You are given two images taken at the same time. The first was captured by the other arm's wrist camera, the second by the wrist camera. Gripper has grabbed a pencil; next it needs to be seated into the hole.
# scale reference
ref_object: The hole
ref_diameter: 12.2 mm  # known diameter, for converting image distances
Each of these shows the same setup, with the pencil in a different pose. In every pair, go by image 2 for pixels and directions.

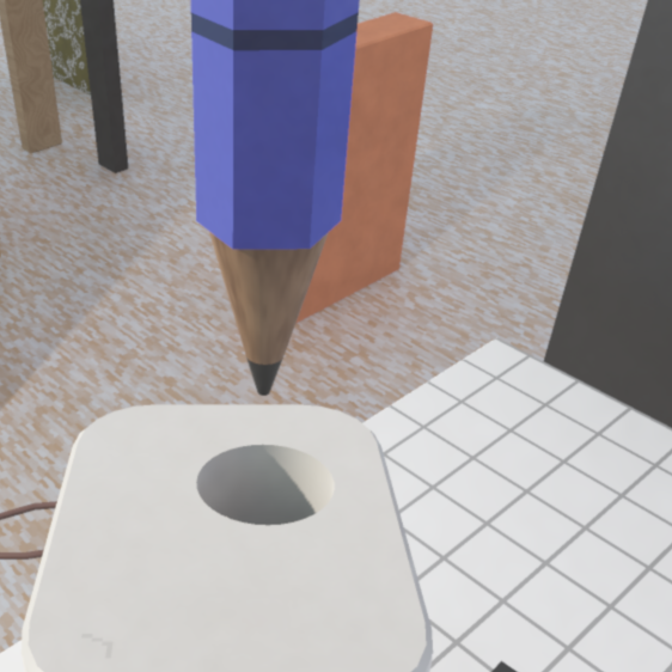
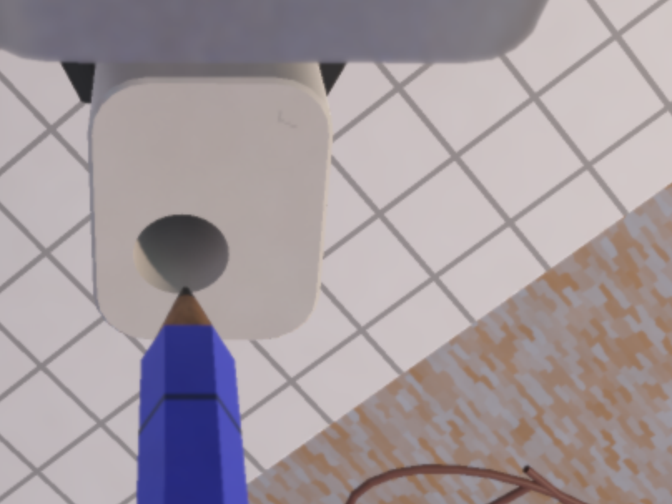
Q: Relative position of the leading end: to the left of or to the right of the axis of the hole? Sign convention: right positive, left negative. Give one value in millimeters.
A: +0.5
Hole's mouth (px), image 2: (181, 254)
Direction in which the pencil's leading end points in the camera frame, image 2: [0.00, -0.42, 0.91]
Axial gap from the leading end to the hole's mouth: 10.3 mm

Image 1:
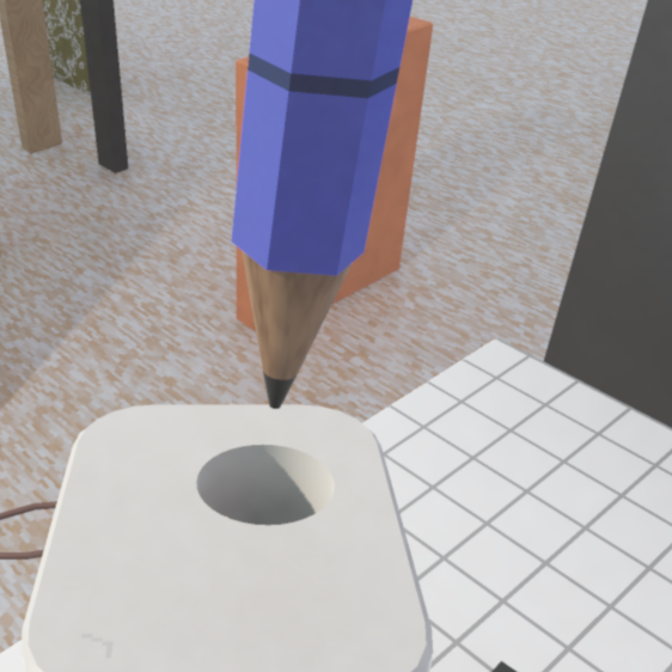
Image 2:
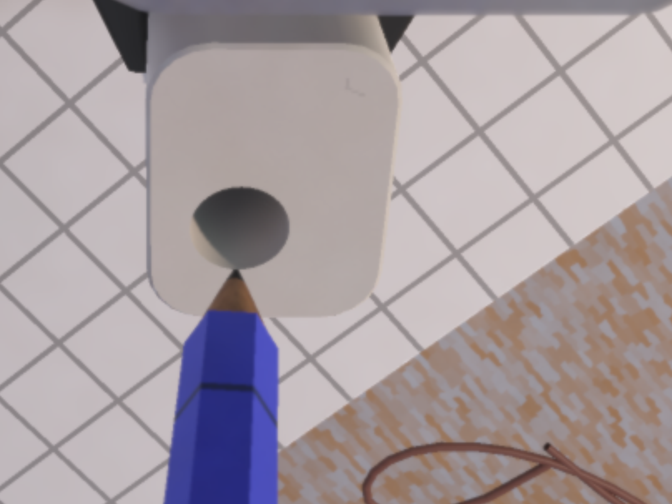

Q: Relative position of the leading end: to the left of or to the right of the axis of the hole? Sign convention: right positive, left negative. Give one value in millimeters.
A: -0.9
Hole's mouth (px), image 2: (239, 229)
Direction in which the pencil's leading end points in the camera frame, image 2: [0.09, -0.46, 0.88]
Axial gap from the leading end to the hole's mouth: 7.0 mm
